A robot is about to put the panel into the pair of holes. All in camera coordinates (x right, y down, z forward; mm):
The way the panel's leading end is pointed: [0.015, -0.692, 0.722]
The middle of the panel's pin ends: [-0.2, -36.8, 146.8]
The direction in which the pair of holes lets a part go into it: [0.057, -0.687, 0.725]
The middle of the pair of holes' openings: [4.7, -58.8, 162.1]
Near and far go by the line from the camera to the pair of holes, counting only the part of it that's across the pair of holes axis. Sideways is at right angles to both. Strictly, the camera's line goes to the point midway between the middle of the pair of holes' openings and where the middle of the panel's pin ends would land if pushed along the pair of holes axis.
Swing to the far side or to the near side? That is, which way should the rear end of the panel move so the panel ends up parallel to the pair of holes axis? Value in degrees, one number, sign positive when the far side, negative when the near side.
0
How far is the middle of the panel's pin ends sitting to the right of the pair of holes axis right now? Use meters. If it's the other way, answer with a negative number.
-0.003
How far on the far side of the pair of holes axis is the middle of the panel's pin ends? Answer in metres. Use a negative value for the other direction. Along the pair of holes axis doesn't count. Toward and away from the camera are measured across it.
0.006
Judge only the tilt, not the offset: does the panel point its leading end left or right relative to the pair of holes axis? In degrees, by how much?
Left, 2°
